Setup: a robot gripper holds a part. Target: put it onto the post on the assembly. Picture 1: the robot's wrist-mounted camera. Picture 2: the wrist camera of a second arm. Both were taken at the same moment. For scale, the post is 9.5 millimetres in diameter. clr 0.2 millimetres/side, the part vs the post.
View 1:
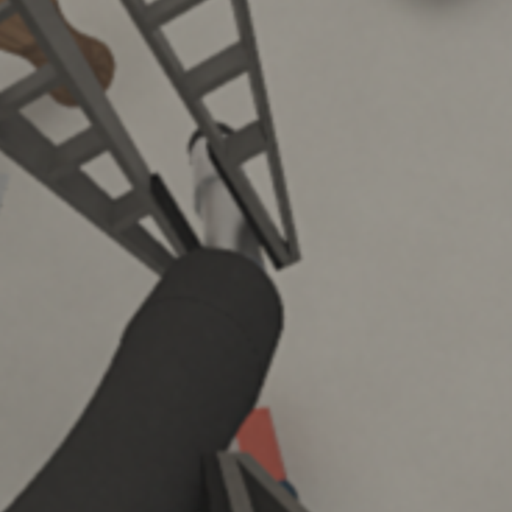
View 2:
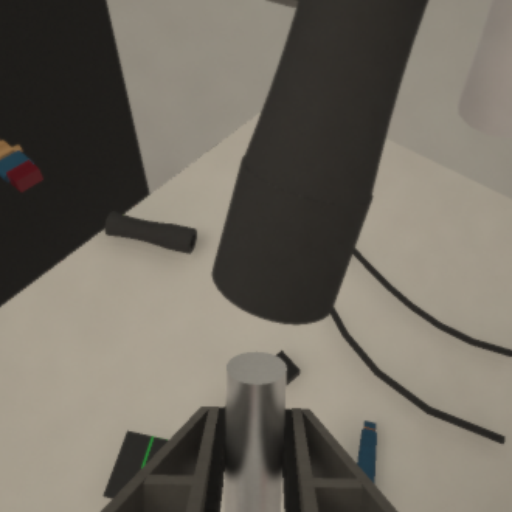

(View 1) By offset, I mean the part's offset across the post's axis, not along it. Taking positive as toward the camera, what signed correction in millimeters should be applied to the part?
-3 mm

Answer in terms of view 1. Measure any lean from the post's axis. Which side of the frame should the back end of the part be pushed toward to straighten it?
Right

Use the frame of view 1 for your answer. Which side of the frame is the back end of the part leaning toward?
Left

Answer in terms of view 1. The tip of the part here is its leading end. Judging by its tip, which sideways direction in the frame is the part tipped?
Right

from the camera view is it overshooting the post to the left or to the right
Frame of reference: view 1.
to the left

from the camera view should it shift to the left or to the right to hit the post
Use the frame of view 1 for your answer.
to the right

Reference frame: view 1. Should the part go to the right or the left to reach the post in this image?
The right
